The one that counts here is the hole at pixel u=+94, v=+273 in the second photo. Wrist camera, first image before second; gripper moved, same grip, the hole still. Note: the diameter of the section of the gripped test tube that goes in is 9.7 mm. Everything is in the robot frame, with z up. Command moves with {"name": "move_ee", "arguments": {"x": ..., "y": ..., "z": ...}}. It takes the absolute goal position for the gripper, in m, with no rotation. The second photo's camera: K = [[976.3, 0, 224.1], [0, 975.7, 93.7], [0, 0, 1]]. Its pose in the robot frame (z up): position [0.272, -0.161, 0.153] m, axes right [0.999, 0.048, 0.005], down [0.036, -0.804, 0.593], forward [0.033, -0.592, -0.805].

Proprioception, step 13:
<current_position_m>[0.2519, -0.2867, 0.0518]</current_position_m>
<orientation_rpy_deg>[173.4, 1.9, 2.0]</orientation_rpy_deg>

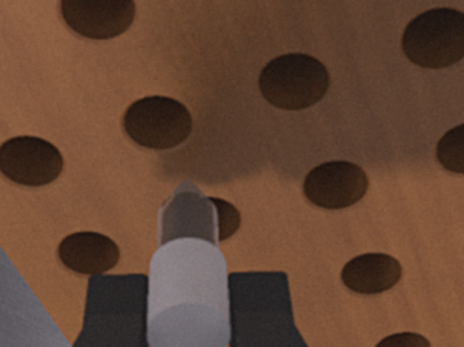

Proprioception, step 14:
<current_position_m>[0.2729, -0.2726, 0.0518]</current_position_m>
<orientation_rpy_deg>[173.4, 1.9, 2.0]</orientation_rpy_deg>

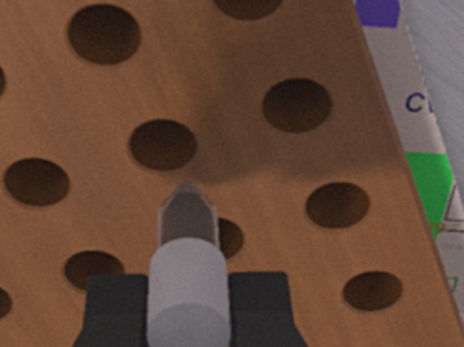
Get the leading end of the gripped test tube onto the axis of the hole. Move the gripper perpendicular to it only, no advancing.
{"name": "move_ee", "arguments": {"x": 0.2561, "y": -0.2979, "z": 0.0518}}

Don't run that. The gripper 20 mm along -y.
{"name": "move_ee", "arguments": {"x": 0.2729, "y": -0.2926, "z": 0.0518}}
